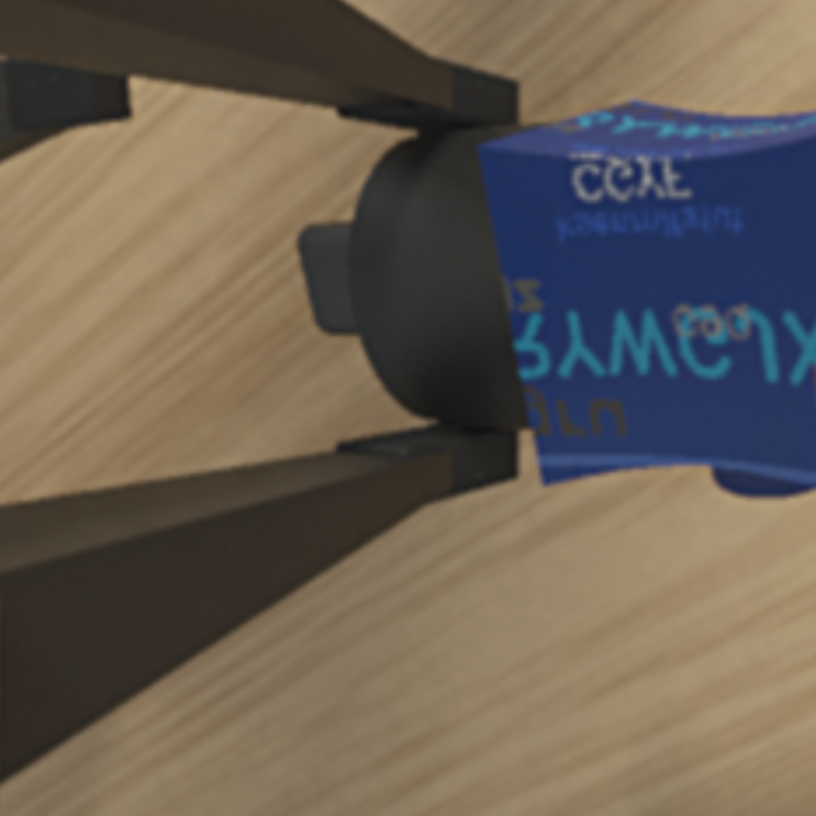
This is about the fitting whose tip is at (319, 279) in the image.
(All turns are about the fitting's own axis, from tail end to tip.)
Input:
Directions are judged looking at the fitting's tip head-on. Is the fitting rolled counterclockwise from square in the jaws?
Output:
No
